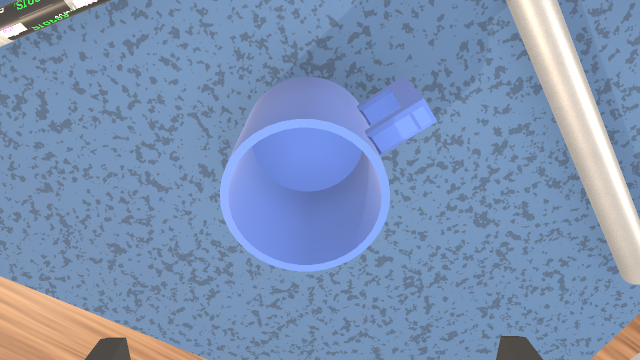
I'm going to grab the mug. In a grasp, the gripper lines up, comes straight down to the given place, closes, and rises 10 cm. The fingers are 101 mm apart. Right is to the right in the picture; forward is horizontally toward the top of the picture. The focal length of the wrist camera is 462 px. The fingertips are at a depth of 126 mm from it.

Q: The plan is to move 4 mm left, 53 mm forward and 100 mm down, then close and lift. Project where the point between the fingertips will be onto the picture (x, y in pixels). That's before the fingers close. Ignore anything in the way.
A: (305, 79)

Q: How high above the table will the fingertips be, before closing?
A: 57 mm

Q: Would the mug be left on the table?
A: Yes

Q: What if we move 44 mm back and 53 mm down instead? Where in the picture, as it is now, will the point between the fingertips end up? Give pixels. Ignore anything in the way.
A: (314, 335)

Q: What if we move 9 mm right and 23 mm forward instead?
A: (351, 279)

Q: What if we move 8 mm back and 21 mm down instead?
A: (314, 320)

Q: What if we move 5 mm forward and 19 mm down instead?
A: (314, 292)

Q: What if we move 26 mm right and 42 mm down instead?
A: (386, 262)

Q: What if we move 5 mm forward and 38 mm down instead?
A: (314, 255)

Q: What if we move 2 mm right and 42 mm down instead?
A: (320, 262)
